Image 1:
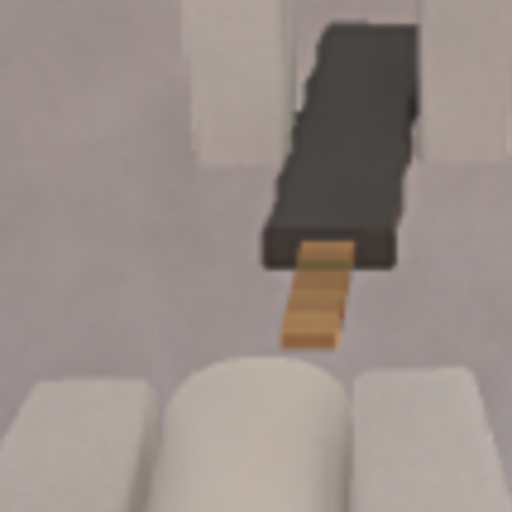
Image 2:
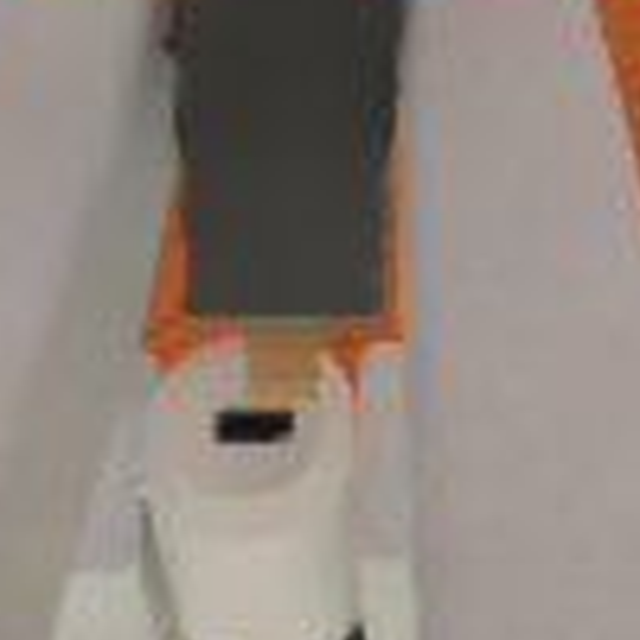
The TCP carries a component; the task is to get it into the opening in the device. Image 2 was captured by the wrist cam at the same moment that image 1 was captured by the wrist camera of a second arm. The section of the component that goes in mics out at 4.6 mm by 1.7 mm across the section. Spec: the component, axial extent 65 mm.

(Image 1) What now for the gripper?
Swing the component's rear end 4 degrees to the left, pivoting on its leading end. Shift the component 2.4 mm to the left and 1.7 mm further from the camera. Then push it straight in.
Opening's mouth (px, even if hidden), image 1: x=269, y=421
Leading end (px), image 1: x=308, y=341
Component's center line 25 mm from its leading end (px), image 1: x=339, y=200
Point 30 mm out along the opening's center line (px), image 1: x=291, y=236
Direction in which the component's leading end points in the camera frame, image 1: [0.02, 0.34, -0.94]
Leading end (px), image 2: x=282, y=389
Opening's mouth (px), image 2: x=254, y=425
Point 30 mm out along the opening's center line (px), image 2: x=219, y=222
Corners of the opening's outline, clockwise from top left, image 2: x=216, y=410, x=294, y=407, x=292, y=441, x=213, y=444
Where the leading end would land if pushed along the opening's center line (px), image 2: x=290, y=445
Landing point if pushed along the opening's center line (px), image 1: x=302, y=404
